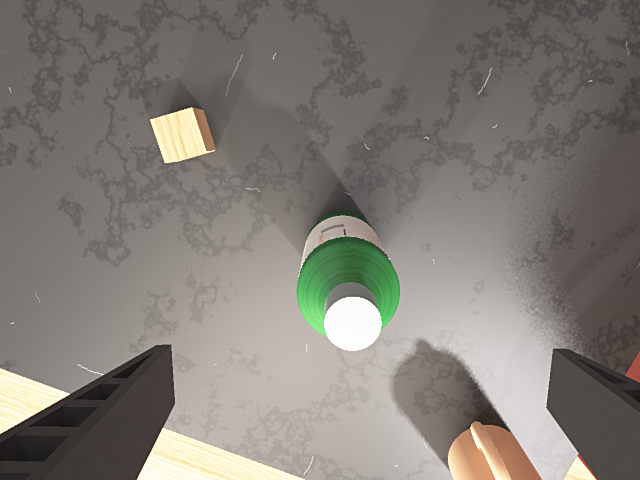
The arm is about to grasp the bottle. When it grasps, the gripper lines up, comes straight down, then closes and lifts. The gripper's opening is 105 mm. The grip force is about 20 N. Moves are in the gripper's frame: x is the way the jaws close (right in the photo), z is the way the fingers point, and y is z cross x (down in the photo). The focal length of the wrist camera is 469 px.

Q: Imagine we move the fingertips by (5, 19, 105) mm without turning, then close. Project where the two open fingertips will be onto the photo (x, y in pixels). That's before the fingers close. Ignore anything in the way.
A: (251, 309) and (459, 311)

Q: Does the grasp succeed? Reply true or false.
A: true

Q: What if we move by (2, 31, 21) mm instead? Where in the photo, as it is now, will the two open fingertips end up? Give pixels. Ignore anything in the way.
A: (203, 428) and (515, 432)

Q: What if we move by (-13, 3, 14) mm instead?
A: (147, 362) and (486, 366)
